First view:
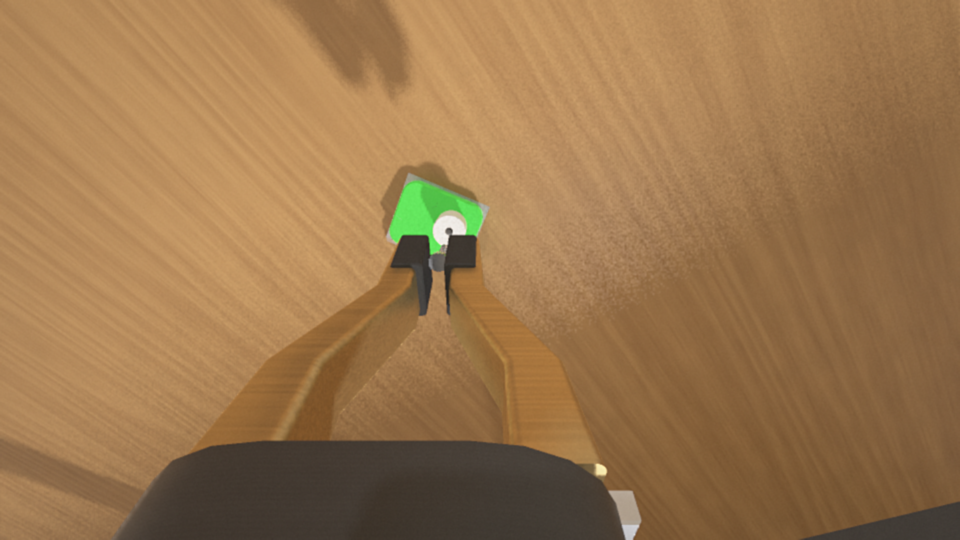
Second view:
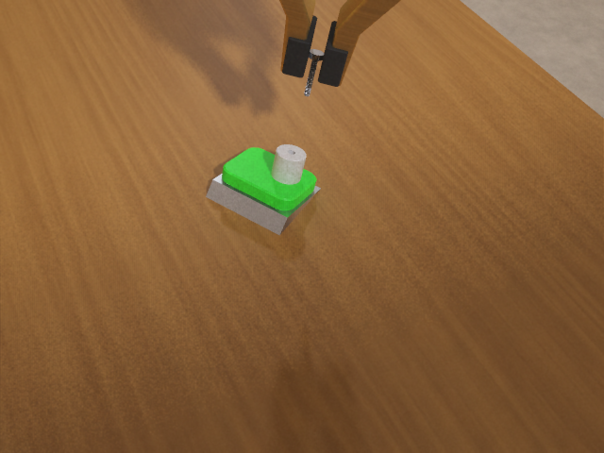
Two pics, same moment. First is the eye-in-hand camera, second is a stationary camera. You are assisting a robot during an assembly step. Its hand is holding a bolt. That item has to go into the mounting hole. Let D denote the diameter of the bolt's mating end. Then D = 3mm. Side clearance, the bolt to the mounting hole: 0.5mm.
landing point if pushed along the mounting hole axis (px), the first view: (450, 231)
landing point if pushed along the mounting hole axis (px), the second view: (293, 152)
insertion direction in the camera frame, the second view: [-0.21, 0.78, 0.58]
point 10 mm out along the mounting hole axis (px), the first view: (447, 235)
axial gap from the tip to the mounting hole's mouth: 3.31 cm
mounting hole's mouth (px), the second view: (291, 152)
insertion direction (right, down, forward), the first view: [0.00, -0.30, 0.95]
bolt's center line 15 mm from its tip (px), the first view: (440, 257)
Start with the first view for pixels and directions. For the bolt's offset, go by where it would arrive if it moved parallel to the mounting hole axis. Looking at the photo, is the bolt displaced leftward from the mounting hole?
No
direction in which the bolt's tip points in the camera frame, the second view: [-0.21, 0.78, 0.59]
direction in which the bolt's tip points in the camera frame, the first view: [0.00, -0.31, 0.95]
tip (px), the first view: (444, 247)
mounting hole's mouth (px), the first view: (449, 231)
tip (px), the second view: (306, 95)
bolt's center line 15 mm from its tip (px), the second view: (313, 67)
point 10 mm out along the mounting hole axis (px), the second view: (295, 135)
